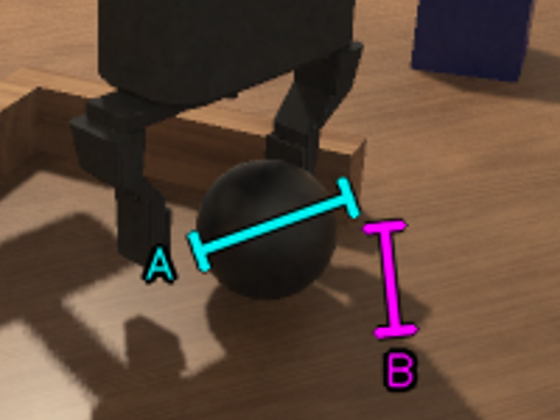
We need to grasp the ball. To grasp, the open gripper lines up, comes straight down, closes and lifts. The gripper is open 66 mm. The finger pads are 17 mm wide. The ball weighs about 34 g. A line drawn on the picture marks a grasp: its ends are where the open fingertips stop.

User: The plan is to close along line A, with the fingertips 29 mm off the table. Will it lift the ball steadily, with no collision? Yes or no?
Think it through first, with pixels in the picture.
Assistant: Open fingertips: (199, 251) and (348, 197)
Way in: clear.
The fingers overlap it by 19 mm from their tips.
Width at the pads: 45 mm
Once gripped, the pads press on it about 10° from head-on.
Weight: about 34 g
Center of mass: (266, 229), 5 mm horizontally from the middle of where it's gripped
The pads can hold that.
Answer: Yes
